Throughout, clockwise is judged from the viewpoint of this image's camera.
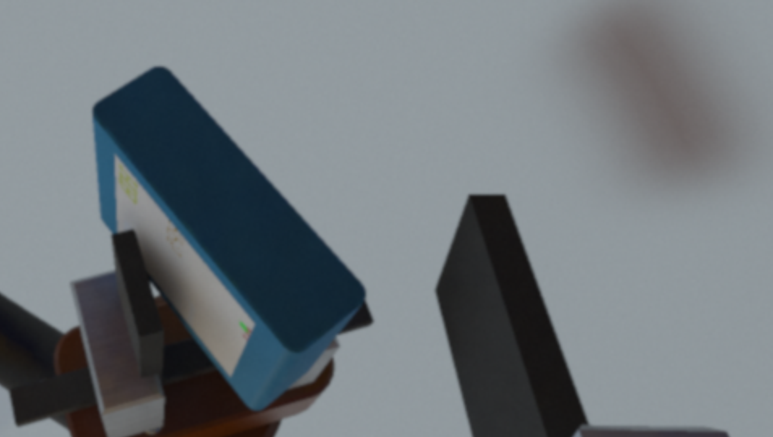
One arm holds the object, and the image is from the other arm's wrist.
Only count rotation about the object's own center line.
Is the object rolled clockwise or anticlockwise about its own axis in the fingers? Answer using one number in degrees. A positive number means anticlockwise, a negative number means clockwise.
22
